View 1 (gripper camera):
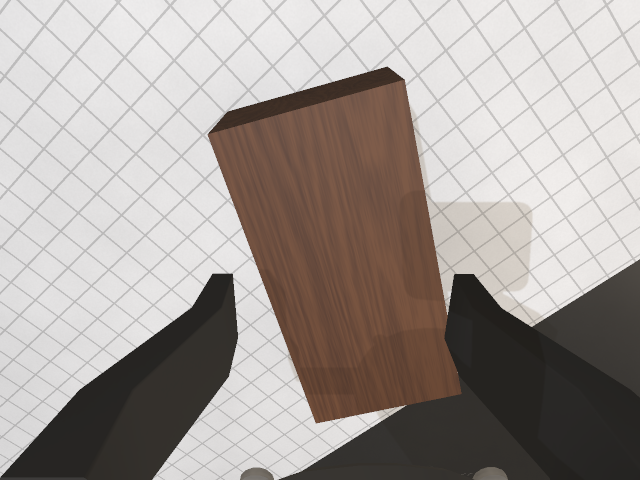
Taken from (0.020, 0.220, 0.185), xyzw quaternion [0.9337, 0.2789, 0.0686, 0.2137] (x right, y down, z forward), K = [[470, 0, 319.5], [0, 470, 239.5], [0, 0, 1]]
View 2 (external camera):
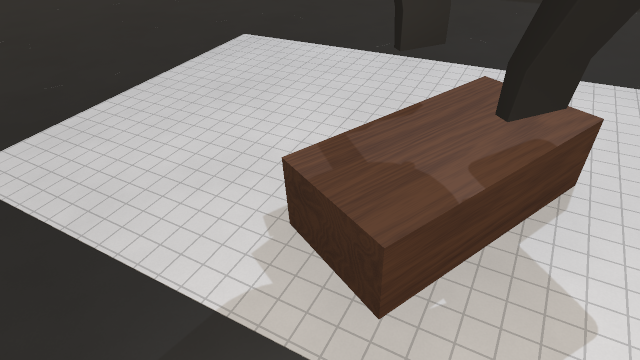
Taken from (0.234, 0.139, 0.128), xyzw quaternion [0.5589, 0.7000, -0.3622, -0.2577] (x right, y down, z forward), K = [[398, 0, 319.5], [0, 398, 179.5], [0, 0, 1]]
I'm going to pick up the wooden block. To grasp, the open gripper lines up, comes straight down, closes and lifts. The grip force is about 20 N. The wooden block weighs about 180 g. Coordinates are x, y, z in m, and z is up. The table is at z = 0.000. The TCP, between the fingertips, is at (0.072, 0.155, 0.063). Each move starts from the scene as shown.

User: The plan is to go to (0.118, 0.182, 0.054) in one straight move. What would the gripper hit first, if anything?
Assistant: Nothing

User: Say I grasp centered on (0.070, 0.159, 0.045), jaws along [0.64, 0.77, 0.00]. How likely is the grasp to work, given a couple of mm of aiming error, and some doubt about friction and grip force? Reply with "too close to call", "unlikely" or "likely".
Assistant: unlikely

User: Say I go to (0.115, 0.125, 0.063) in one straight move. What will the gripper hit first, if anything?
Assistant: Nothing
